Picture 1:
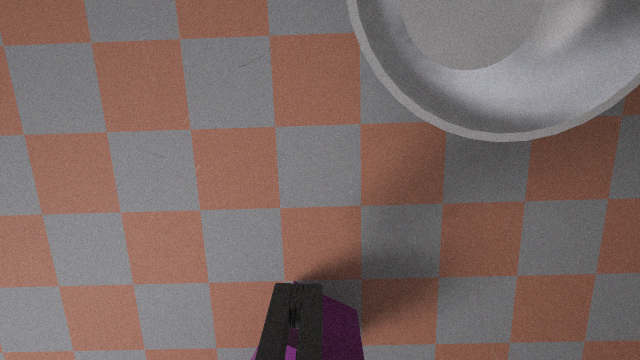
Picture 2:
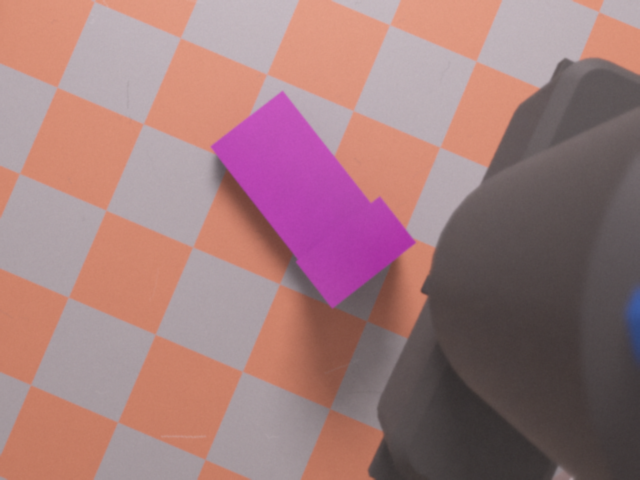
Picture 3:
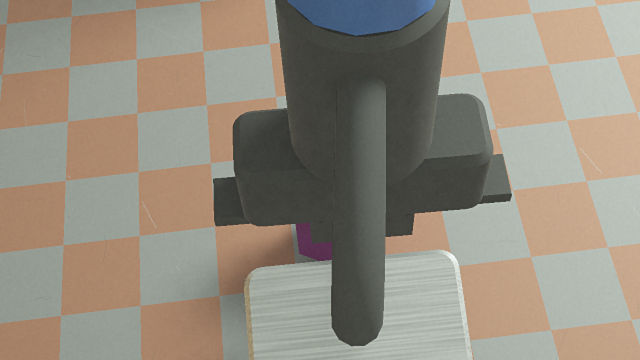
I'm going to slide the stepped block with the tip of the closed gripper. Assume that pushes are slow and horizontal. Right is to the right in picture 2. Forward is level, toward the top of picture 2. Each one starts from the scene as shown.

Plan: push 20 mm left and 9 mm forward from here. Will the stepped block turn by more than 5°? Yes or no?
No

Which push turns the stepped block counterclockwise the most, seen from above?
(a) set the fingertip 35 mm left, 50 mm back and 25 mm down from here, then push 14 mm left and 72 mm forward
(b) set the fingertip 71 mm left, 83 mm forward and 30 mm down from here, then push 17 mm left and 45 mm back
(b)

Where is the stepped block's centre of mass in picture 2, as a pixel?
(326, 220)
